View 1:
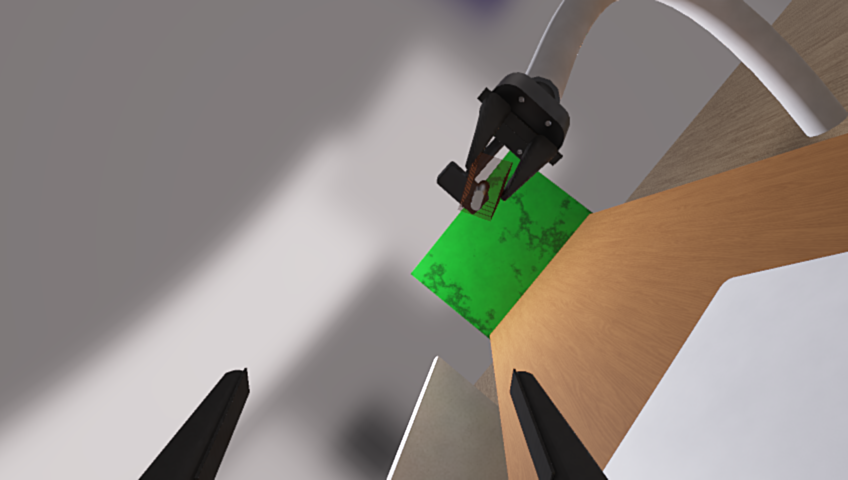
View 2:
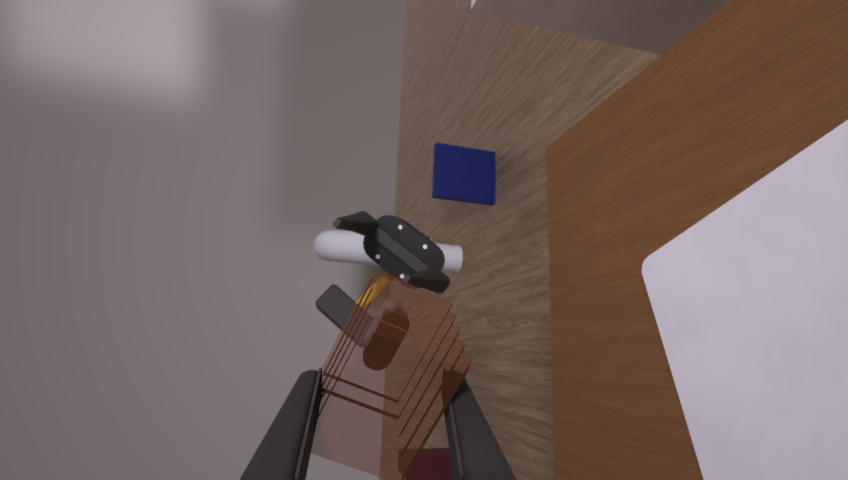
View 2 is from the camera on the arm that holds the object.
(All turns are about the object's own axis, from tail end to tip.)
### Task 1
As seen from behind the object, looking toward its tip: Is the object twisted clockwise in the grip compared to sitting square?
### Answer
yes

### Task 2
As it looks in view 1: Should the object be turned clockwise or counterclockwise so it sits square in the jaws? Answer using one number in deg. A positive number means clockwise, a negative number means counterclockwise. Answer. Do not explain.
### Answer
24

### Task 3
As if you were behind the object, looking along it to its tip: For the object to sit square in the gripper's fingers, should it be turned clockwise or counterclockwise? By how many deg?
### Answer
counterclockwise, 24°

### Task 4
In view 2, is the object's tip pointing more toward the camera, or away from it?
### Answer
away
